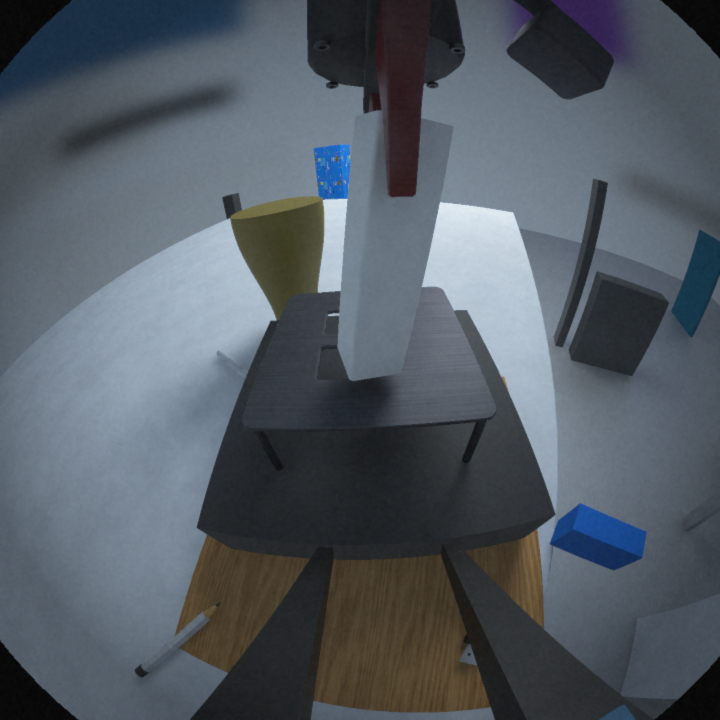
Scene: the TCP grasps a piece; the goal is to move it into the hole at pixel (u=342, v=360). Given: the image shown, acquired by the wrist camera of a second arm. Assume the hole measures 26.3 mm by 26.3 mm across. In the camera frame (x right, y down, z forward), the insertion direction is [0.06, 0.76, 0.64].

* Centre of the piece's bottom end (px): [368, 358]
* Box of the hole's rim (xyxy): [315, 344, 367, 378]
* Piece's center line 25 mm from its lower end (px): [374, 315]
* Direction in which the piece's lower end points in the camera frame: [-0.10, 0.75, 0.66]
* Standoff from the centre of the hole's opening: 8.2 mm
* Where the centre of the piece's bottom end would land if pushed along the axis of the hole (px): [369, 371]
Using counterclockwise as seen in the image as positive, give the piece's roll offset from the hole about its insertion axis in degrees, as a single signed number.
17
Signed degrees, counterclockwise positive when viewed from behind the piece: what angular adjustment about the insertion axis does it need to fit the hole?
-17
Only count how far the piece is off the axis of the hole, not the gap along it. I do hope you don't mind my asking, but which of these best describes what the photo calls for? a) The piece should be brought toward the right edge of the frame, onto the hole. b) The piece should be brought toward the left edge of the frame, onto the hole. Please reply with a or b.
b
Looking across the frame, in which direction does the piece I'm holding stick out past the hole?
To the right.
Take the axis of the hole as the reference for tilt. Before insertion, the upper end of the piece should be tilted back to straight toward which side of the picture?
Left
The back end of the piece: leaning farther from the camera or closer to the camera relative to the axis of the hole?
Closer
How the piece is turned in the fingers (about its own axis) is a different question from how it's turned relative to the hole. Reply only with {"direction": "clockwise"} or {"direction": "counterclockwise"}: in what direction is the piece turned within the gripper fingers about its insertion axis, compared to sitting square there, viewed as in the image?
{"direction": "counterclockwise"}
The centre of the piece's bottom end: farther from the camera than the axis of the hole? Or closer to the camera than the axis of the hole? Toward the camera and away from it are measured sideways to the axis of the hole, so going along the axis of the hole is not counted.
Closer
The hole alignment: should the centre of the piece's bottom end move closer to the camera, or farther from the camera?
Farther
